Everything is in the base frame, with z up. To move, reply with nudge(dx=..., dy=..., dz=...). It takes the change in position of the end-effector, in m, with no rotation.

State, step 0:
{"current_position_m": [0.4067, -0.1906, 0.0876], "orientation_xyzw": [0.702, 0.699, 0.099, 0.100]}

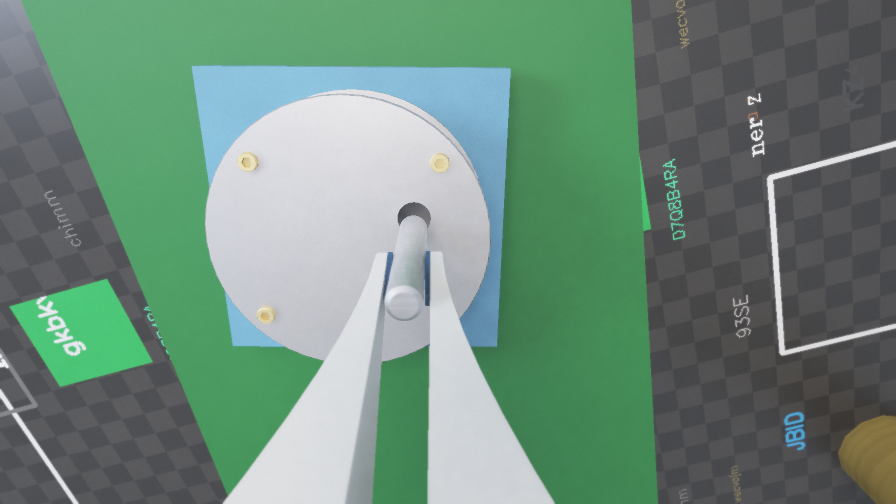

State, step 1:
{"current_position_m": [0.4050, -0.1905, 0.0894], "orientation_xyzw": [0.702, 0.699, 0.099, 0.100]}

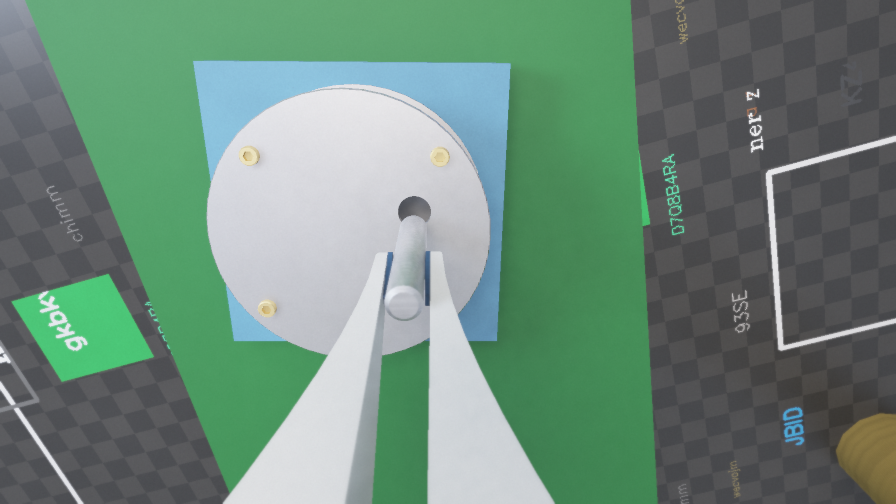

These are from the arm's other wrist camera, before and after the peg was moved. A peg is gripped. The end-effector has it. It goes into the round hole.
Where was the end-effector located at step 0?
[0.4067, -0.1906, 0.0876]
